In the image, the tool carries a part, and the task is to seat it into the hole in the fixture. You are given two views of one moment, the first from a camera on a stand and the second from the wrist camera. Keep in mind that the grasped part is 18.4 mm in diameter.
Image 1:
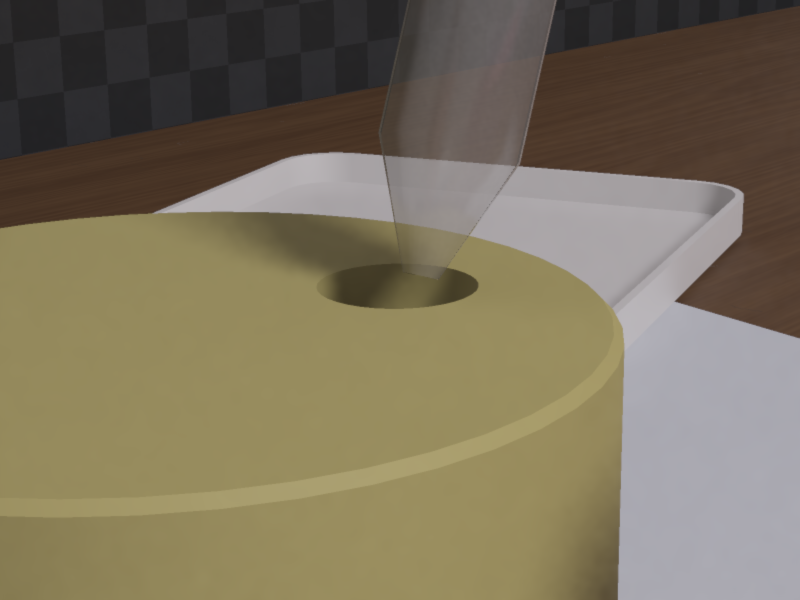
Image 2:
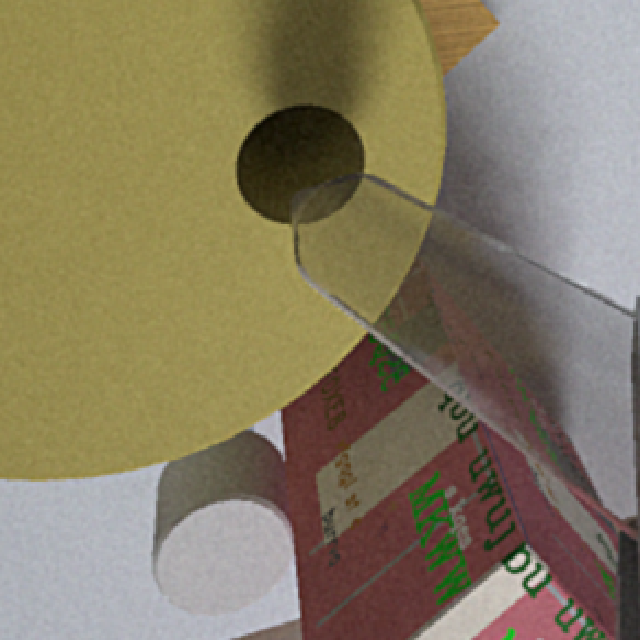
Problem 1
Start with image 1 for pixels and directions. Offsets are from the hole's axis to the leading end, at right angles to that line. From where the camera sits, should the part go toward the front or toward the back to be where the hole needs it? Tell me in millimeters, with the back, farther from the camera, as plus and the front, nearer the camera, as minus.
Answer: +4.7 mm
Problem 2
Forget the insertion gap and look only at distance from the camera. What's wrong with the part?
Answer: Too close to the camera.
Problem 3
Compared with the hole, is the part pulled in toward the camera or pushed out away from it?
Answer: Pulled in
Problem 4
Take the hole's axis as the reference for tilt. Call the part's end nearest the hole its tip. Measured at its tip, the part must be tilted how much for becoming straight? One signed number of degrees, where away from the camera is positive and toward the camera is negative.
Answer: +17.0°
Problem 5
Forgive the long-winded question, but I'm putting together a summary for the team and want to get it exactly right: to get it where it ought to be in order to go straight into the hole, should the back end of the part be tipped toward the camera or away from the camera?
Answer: Toward
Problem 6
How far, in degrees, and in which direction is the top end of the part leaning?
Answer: 13.3° to the right
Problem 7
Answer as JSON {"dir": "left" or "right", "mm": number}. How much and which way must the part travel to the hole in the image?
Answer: {"dir": "left", "mm": 3.0}
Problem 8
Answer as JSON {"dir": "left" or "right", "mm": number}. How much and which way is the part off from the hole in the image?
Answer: {"dir": "right", "mm": 3.0}
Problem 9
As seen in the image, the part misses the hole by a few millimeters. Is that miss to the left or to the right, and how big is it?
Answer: To the right, 3.0 mm
